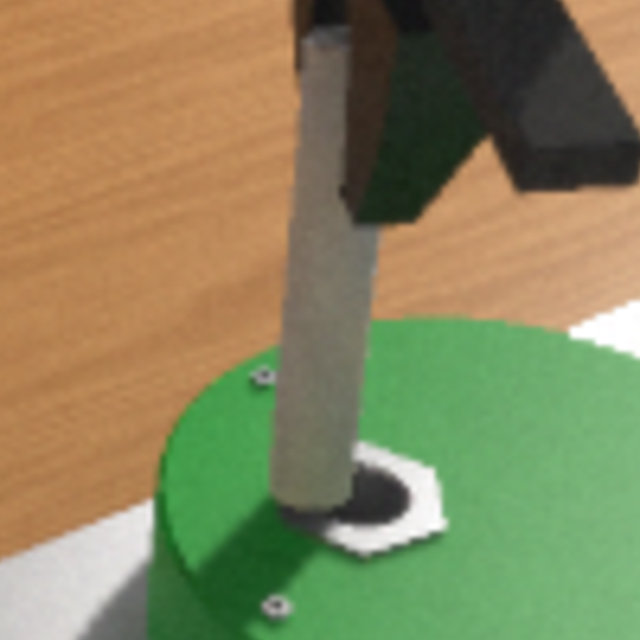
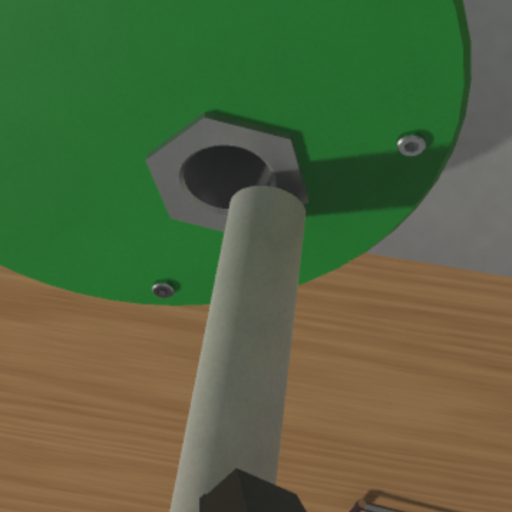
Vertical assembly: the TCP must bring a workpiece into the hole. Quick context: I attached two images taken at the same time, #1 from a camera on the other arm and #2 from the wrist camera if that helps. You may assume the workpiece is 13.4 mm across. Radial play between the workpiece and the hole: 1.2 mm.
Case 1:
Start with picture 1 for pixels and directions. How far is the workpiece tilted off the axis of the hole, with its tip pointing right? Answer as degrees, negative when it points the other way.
3
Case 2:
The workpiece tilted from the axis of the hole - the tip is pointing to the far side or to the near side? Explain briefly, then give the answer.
If it were straight, the workpiece would be seen about 52° from end-on
It's seen about 61° from end-on
Its rear end leans 61 - 52 = 9° to the far side, so its tip points to the near side
Answer: Near side
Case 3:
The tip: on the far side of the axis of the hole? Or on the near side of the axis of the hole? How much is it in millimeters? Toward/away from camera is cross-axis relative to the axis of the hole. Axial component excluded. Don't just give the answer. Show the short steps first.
Picture 1: tip at (309, 488), hole at (358, 493)
Picture 2: tip at (267, 209), hole at (227, 181)
Let g be the gap along the axis, d the offset away from picture 1's camera, and s the offset to the right in picture 1
s ≈ -7.9 mm
In picture 1 it looks -0.5 mm out along the axis: 0.79 g + 0.61 d + 0.01 s = -0.5
In picture 2 it looks 7.6 mm across the axis (right is positive): -0.77 d - 0.64 s = 7.6
Solving: g = 2.0 mm, d = -3.3 mm
Answer: Near side, 3.3 mm
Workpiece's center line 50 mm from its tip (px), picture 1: (338, 192)
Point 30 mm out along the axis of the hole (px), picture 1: (385, 338)
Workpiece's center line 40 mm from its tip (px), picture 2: (233, 433)
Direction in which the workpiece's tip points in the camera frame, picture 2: [0.23, -0.69, 0.68]
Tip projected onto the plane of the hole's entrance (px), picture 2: (267, 201)
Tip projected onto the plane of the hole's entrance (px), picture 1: (307, 498)
